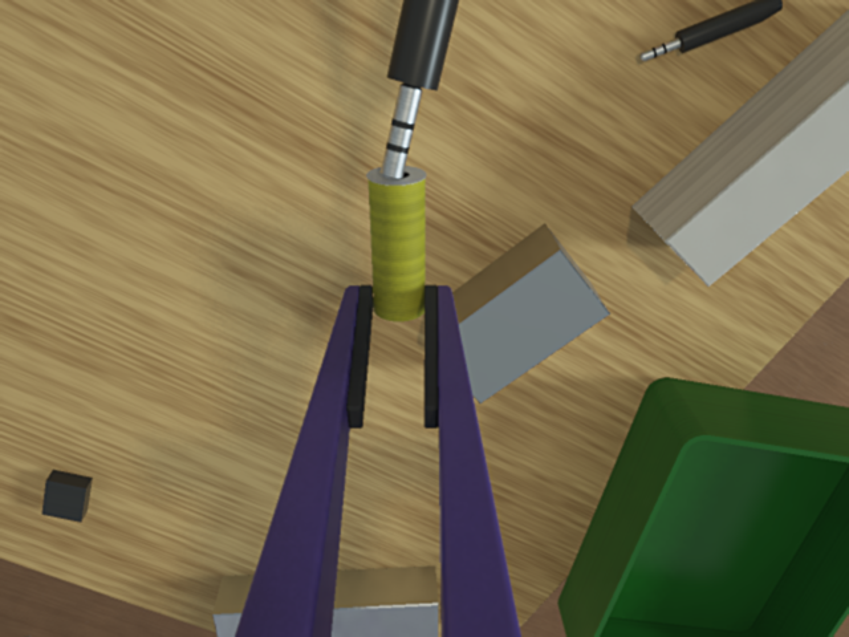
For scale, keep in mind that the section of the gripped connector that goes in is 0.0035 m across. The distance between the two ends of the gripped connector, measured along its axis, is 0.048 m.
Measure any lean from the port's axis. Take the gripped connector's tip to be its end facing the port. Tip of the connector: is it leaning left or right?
Left.
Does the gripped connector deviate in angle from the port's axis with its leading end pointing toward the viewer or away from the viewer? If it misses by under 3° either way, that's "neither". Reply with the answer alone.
Toward
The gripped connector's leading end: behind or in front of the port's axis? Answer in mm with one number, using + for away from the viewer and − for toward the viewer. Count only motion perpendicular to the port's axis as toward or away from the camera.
-2.7
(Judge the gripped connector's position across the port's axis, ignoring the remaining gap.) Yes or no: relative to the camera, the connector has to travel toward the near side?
No
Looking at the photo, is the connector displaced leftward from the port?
Yes
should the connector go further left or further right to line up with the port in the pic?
further right
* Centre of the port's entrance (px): (396, 175)
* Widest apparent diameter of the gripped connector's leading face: 16 px
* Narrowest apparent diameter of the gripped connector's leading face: 3 px
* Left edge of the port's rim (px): (383, 175)
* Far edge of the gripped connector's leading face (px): (390, 176)
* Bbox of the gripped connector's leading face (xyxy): [382, 175, 398, 180]
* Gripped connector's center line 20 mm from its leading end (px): (421, 41)
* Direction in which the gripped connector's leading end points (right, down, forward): [-0.24, 0.91, 0.34]
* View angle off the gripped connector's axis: 81°
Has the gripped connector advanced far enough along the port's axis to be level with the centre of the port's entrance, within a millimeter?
Yes
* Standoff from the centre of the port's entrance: 0.5 mm
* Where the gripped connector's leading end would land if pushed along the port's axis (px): (390, 181)
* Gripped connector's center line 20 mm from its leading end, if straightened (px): (386, 38)
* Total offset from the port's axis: 2.9 mm
